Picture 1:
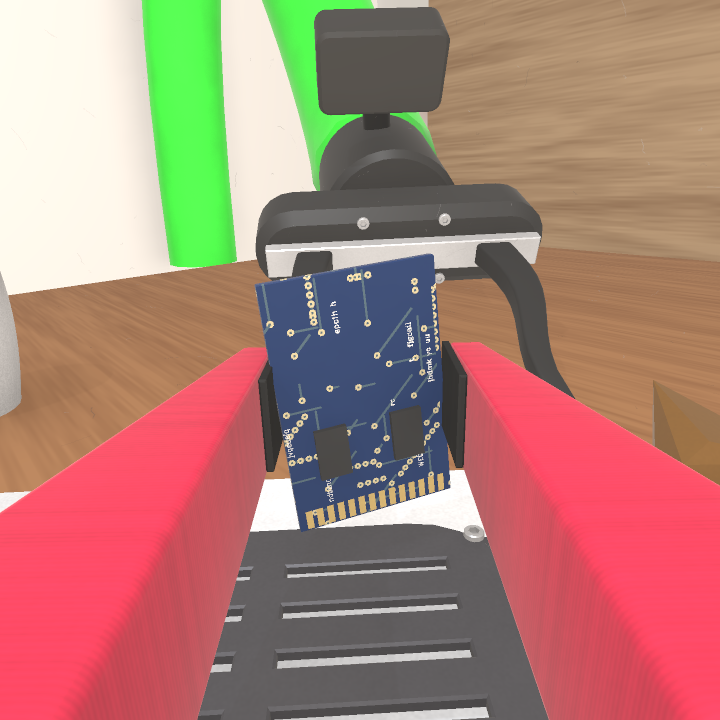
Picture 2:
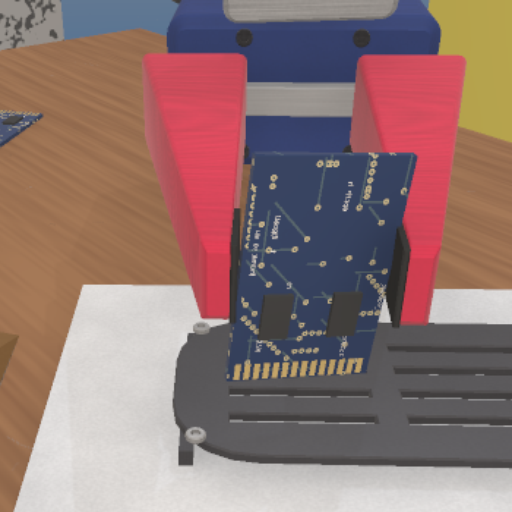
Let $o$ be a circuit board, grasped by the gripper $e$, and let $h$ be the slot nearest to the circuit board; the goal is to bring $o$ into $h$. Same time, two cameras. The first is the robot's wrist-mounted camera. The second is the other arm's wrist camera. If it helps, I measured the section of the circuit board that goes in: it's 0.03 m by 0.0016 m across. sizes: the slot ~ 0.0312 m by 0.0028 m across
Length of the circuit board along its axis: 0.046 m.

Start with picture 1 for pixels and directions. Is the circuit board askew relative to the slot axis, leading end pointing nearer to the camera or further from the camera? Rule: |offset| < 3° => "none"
none
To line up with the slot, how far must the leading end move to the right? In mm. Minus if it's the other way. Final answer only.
-2.3
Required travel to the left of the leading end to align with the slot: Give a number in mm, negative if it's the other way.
2.3
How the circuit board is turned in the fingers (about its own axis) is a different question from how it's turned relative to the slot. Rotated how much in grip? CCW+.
+17°
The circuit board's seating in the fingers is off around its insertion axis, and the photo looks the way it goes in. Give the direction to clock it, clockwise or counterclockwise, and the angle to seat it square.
clockwise, 17°
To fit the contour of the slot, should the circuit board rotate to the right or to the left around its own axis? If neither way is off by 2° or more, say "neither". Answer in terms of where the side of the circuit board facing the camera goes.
Left
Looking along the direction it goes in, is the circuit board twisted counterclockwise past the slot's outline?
Yes.
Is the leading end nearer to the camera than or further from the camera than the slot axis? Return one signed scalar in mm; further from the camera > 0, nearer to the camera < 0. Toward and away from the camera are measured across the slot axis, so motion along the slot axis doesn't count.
2.0
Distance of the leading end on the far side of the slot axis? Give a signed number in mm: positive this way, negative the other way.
2.0
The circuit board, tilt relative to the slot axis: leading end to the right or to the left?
Right
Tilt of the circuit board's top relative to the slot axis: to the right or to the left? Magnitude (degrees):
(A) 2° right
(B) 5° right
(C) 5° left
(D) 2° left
C
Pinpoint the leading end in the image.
[377, 507]
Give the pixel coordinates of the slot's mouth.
[367, 566]
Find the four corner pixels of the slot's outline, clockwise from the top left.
[286, 566], [445, 557], [448, 567], [285, 576]
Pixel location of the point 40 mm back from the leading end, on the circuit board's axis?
[351, 304]
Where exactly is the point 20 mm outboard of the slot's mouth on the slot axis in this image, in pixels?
[364, 476]
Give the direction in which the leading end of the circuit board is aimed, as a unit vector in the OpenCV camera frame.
[0.12, 0.94, 0.32]
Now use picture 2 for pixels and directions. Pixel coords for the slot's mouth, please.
[303, 417]
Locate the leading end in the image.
[296, 375]
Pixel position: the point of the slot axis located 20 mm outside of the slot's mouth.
[310, 337]
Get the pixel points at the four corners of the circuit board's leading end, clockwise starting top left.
[224, 377], [362, 369], [365, 373], [226, 382]
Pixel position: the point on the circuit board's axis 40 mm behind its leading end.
[330, 186]
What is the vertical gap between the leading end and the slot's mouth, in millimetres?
11.9 mm
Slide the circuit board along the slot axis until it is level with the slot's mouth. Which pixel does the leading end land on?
[292, 422]
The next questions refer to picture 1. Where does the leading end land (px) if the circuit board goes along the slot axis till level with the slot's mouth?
[378, 559]
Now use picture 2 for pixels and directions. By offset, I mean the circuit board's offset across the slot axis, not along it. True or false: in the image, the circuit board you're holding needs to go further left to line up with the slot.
False
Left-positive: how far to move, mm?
-2.1 mm
